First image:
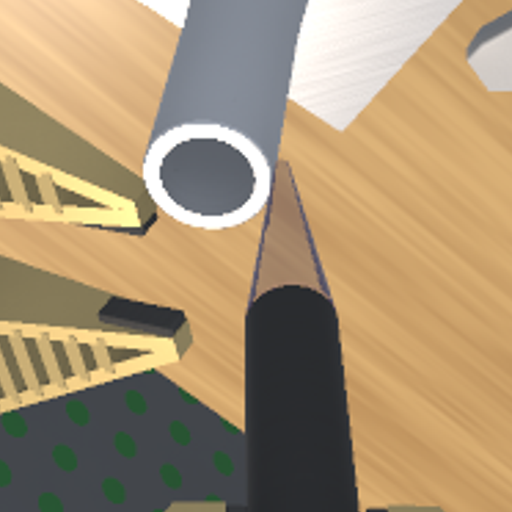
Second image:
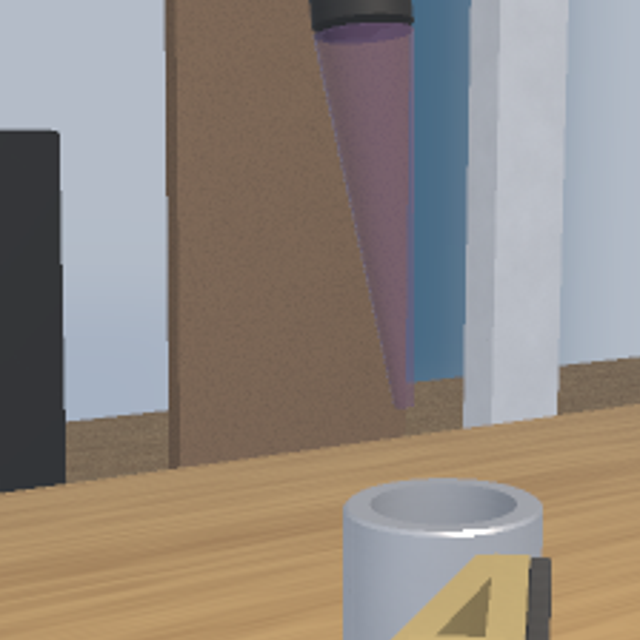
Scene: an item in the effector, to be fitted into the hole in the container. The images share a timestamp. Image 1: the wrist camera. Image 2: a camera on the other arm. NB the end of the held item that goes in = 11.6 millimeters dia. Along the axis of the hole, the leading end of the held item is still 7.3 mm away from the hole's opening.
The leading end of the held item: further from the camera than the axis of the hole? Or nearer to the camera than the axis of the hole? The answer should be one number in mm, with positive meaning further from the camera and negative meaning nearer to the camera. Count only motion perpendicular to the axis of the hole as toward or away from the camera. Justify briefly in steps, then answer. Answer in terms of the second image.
The second image: tip at (404, 407), hole at (444, 503)
The first image: tip at (282, 166), hole at (207, 177)
Let g be the gap along the axis, d the offset away from the second image's camera, and s the offset to the right in the second image
s ≈ -4.5 mm
In the second image it looks 11.0 mm out along the axis: 0.96 g + 0.28 d = 11.0
In the first image it looks 10.6 mm across the axis (right is positive): 0.88 d + 0.47 s = 10.6
Solving: g = 7.2 mm, d = 14.4 mm
Answer: 14.4

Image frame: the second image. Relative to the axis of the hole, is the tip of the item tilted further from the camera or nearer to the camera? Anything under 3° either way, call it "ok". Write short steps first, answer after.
If it were straight, the item would be seen about 78° from end-on
It's seen about 87° from end-on
Its tail end leans 87 - 78 = 9° further from the camera, so its tip points nearer to the camera
Answer: nearer
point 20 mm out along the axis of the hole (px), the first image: (189, 256)
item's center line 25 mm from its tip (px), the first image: (286, 247)
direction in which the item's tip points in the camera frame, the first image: [0.00, -0.49, 0.87]
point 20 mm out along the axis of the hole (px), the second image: (447, 318)
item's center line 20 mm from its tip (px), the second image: (386, 235)
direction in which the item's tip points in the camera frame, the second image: [0.11, 0.99, -0.01]
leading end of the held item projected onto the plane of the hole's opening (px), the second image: (403, 468)
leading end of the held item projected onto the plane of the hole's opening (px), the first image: (286, 139)

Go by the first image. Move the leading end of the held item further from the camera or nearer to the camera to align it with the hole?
further

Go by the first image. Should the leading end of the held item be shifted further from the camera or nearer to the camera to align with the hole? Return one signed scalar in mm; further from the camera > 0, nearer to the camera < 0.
10.3

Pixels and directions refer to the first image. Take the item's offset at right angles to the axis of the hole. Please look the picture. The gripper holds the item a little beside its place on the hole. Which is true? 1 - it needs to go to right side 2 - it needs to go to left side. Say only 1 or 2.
2

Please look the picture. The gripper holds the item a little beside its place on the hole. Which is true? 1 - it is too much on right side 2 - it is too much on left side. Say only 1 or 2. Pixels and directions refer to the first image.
1

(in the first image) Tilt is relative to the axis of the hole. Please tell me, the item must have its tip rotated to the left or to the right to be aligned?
To the right.

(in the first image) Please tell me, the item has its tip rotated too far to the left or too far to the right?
Too far to the left.
